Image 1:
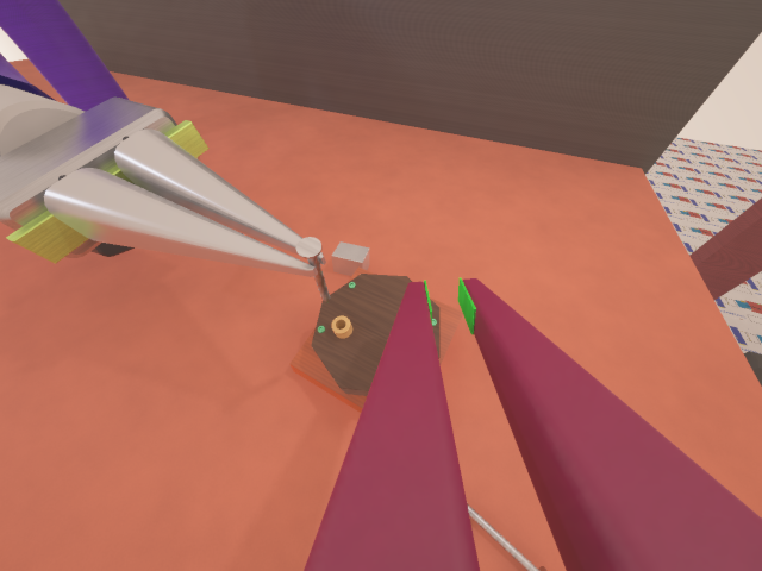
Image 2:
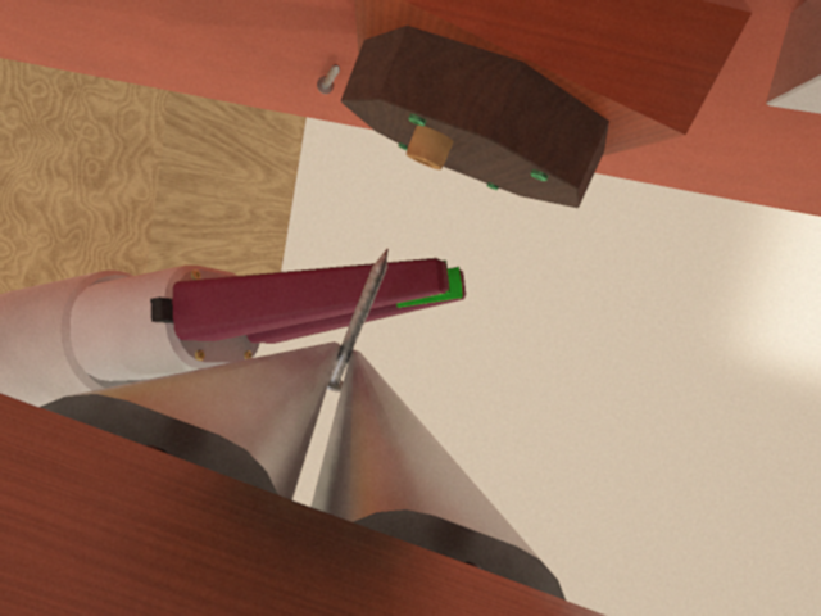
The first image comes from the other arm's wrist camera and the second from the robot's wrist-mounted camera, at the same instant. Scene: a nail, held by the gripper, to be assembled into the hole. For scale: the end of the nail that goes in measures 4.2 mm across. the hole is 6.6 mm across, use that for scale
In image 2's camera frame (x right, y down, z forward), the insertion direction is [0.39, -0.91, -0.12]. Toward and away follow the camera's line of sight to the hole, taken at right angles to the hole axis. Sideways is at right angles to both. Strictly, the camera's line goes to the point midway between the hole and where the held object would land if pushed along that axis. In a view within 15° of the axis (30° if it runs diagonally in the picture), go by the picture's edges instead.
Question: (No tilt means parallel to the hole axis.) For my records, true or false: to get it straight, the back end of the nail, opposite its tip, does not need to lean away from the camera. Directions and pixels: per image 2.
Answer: True
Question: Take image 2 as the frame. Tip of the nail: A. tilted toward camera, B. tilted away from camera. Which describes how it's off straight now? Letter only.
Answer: A
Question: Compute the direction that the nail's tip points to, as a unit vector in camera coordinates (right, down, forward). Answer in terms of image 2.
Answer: [0.38, -0.89, -0.24]
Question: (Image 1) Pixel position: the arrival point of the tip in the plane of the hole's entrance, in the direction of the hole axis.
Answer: (338, 323)
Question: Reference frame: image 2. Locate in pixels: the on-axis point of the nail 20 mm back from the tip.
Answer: (364, 306)
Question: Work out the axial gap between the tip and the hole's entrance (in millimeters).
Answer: 28.3
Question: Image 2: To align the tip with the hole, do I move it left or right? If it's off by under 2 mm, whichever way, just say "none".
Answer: none
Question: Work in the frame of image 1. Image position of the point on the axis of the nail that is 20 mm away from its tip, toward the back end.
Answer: (321, 284)
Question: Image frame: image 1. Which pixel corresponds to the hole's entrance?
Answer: (340, 324)
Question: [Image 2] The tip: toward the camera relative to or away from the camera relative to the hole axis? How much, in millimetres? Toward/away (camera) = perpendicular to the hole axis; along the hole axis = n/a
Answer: 1.4 mm toward
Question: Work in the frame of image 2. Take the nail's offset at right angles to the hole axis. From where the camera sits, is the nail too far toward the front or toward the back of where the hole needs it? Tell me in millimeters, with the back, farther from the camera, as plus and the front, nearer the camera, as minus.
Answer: -1.4 mm
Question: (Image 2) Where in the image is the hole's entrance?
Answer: (423, 162)
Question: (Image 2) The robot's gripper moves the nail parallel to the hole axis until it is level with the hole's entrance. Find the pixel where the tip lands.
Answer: (423, 162)
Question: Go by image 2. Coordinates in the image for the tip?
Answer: (387, 248)
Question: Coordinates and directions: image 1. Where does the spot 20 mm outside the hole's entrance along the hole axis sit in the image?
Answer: (333, 310)
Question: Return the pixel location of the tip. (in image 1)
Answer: (327, 302)
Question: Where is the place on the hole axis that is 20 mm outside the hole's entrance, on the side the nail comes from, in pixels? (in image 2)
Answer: (398, 223)
